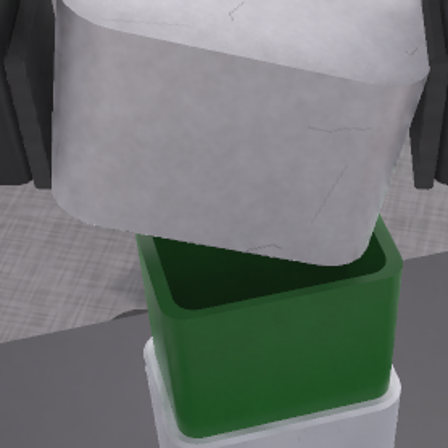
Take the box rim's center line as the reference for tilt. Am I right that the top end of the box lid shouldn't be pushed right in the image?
Yes

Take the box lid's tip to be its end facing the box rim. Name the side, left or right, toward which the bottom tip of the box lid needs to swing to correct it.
right

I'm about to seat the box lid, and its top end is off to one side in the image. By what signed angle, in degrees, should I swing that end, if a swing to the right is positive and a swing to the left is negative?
-13°

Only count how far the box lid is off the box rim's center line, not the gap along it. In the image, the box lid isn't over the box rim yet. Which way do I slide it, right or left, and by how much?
Right, 5.5 mm

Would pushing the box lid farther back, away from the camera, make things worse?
Yes

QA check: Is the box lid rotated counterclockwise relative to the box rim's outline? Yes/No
No
